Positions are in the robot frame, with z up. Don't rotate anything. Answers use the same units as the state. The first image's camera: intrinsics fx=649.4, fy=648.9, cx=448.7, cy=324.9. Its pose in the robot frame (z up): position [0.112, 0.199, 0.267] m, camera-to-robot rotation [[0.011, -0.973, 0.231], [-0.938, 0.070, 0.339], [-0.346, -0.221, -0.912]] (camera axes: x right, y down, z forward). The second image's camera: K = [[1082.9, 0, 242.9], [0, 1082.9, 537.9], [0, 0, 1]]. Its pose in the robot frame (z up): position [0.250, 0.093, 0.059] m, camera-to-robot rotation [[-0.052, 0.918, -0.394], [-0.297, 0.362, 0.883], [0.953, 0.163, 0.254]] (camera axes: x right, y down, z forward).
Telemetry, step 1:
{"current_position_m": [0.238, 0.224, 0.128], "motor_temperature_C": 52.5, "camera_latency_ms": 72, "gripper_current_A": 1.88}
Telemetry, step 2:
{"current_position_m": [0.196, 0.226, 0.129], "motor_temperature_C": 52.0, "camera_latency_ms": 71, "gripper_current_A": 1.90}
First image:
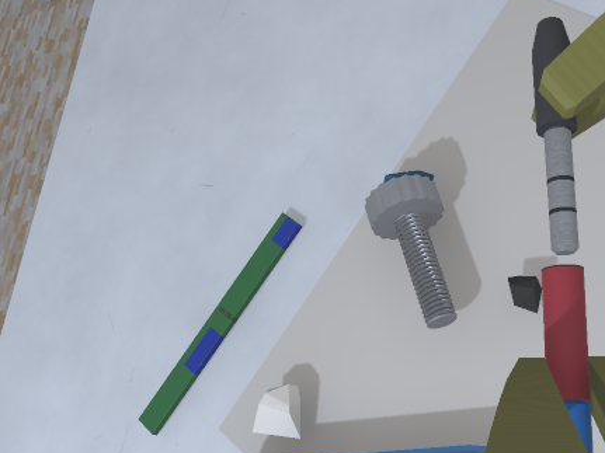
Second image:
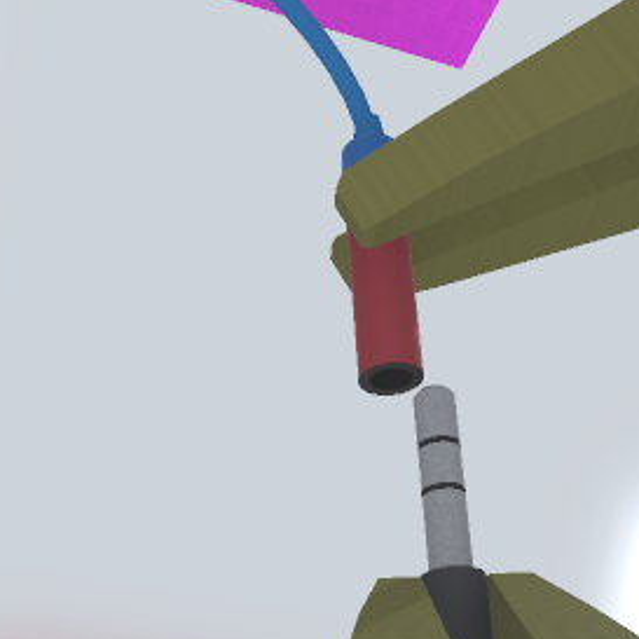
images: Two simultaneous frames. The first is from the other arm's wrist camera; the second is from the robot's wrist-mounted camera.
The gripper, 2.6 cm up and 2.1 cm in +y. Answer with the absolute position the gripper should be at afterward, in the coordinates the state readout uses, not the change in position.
[0.196, 0.247, 0.155]

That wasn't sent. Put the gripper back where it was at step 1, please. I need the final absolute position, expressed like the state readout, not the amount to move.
[0.238, 0.224, 0.128]
